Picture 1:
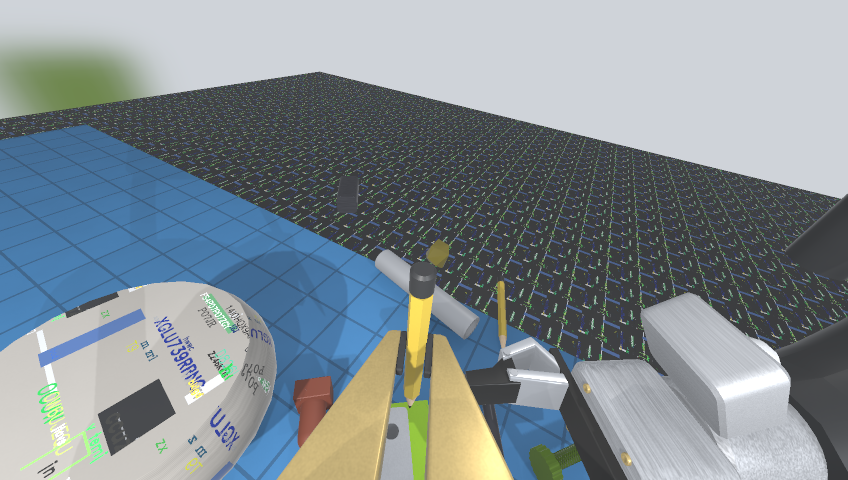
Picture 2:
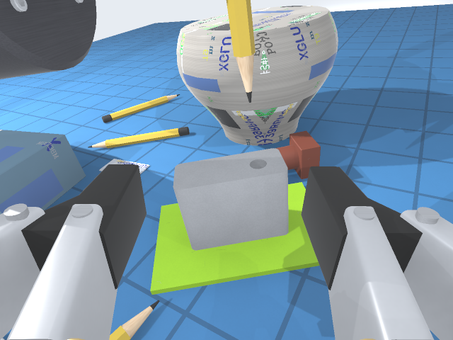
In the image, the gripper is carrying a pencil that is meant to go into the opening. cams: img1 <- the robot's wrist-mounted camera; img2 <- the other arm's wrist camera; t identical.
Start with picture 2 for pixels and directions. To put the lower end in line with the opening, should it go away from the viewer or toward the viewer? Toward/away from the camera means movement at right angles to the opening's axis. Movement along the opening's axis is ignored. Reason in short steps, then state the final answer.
Picture 2: lower end at (250, 102), opening at (258, 164)
Picture 1: lower end at (409, 407), opening at (391, 431)
Let g be the gap along the axis, d the offset away from picture 2's camera, and s the offset to the right in picture 2
s ≈ -1.2 mm
In picture 2 it looks 25.0 mm out along the axis: 0.83 g + 0.56 d = 25.0
In picture 1 it looks 8.2 mm across the axis (right is positive): -1.0 d - 0.01 s = 8.2
Solving: g = 35.6 mm, d = -8.2 mm
So: Away
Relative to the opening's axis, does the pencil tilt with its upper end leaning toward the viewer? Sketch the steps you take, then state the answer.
If it were straight, the pencil would be seen about 68° from end-on
It's seen about 70° from end-on
Its upper end leans 70 - 68 = 2° away from the viewer, so its lower end points toward the viewer
So: No
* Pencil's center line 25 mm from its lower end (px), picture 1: (412, 384)
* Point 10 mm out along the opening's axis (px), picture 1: (392, 424)
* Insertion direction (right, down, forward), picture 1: [-0.10, 0.78, 0.62]
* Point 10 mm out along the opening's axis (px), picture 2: (256, 146)
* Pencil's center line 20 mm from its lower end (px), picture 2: (244, 49)
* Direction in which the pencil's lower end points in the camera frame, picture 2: [0.15, 0.82, 0.55]
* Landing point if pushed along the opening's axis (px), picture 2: (256, 173)
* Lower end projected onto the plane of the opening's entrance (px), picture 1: (405, 434)
